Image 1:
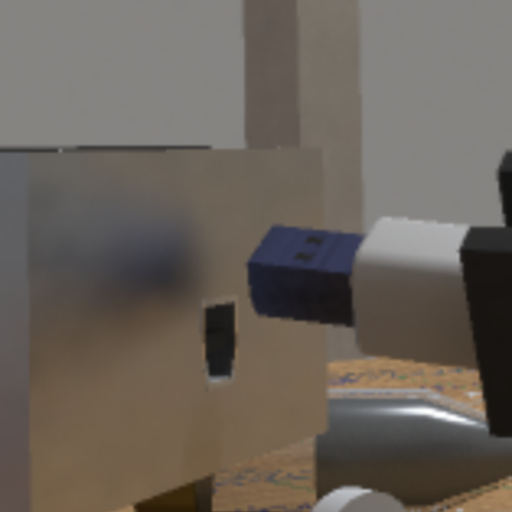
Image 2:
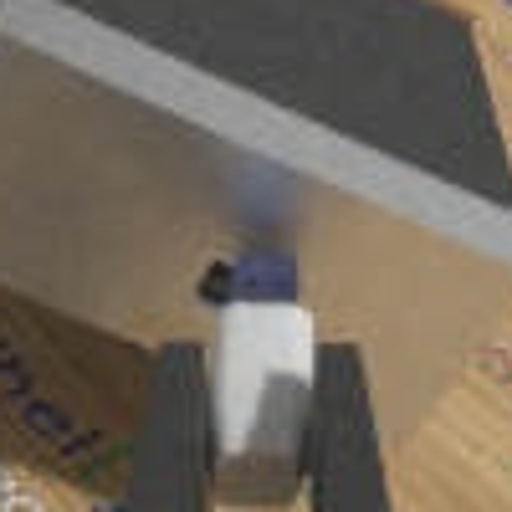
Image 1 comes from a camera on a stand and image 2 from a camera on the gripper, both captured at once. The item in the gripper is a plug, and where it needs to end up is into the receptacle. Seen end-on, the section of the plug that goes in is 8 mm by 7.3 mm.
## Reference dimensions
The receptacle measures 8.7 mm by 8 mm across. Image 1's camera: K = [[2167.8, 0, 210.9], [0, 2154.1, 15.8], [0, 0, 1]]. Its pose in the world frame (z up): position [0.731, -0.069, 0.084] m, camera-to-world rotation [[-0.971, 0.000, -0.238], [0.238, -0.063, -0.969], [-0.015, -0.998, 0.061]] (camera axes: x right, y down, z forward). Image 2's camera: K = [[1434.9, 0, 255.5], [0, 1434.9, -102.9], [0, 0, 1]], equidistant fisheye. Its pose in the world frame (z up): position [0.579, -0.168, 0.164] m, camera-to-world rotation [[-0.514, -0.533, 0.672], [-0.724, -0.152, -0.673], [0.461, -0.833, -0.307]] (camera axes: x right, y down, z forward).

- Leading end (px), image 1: (261, 272)
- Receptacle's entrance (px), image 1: (220, 342)
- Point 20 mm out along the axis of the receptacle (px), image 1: (399, 346)
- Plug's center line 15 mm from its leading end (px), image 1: (396, 288)
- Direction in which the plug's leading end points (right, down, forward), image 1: [-0.93, -0.07, 0.36]
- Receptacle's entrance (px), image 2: (230, 292)
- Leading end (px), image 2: (266, 274)
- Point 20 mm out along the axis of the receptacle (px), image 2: (225, 389)
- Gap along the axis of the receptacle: 4.3 mm
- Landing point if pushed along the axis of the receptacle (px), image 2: (266, 255)
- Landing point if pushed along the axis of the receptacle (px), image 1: (223, 272)

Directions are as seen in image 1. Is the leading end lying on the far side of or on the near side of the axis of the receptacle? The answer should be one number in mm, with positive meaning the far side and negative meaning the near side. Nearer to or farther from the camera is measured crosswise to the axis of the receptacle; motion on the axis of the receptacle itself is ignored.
+0.8

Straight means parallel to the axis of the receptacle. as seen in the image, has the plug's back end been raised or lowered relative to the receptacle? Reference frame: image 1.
it's been lowered.

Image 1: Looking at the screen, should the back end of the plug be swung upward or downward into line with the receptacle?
upward

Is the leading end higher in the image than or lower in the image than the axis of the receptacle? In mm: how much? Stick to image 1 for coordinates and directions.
Higher, 7.5 mm

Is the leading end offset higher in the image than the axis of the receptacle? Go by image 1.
Yes

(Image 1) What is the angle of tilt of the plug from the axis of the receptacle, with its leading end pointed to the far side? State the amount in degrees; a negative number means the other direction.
-2

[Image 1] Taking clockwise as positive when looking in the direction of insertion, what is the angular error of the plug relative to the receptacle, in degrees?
-27°
